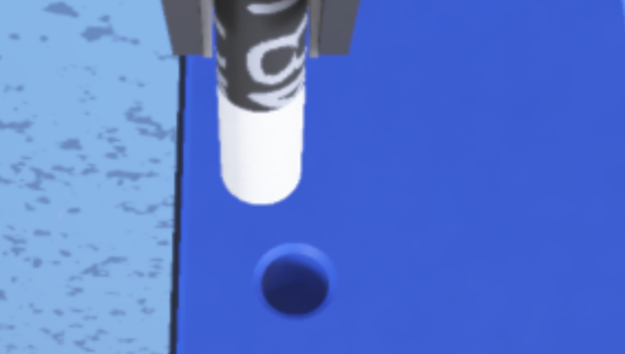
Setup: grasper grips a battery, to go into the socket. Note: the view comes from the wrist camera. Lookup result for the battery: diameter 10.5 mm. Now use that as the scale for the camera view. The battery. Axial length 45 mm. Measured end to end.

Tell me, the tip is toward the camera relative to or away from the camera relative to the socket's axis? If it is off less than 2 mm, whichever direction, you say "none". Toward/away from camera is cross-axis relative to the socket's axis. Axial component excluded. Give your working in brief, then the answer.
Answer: Tip at x=260, y=171, socket at x=295, y=280
Gap along the axis ≈ 36.7 mm
Pushed straight in, it lands at x=260, y=285
Its miss has a component of 5.8 px toward the camera
Scale that way ≈ 5.71 px/mm
Offset = 5.8 / 5.71 = 1.0 mm
Answer: none
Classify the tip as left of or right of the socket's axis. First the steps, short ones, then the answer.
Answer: Tip at x=260, y=171, socket at x=295, y=280
Gap along the axis ≈ 36.7 mm
Pushed straight in, it lands at x=260, y=285
Its miss has a component of 34.3 px left
Scale that way ≈ 6.26 px/mm
Offset = 34.3 / 6.26 = 5.5 mm
Answer: Left
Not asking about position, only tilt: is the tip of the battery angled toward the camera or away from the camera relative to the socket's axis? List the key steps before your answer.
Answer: If it were straight, the battery would be seen about 30° from end-on
It's seen about 33° from end-on
Its tail end leans 33 - 30 = 3° away from the camera, so its tip points toward the camera
Answer: Toward
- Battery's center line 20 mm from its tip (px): x=260, y=82
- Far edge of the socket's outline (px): x=296, y=250
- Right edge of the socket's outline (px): x=329, y=281
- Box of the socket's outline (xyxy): [261, 250, 329, 312]
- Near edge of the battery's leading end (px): x=259, y=203
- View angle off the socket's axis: 25°
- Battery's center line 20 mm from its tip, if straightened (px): x=260, y=89
